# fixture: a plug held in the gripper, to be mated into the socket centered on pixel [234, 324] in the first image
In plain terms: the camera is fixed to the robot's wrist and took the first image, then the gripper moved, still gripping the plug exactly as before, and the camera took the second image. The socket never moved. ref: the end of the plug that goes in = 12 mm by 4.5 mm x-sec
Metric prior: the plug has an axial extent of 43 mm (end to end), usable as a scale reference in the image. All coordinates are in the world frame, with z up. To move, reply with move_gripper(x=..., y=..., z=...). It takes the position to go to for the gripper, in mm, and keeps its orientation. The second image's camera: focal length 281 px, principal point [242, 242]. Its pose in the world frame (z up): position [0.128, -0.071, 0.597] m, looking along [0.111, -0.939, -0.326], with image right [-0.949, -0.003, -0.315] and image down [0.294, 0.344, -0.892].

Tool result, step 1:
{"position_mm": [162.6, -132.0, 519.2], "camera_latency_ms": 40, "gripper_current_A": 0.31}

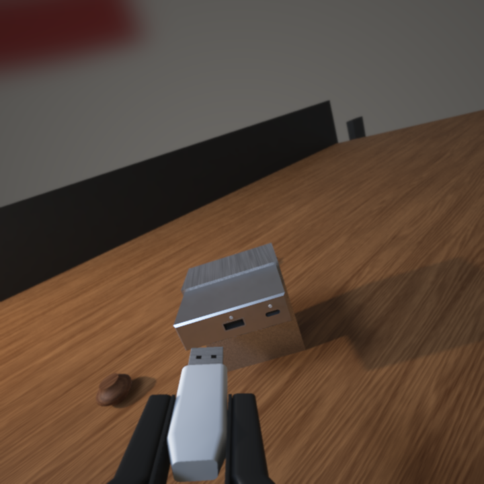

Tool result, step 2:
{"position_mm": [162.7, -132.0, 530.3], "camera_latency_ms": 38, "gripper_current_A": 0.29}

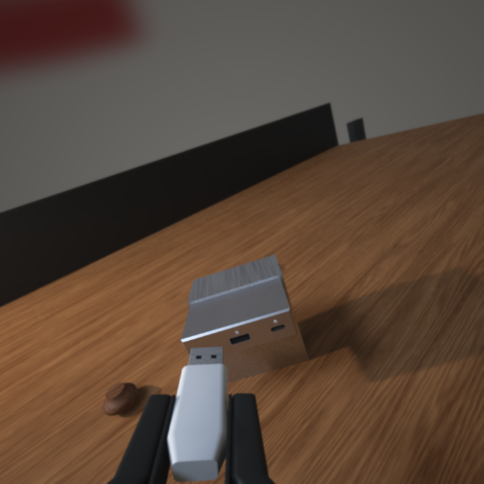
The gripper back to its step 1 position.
move_gripper(x=162.6, y=-132.0, z=519.2)
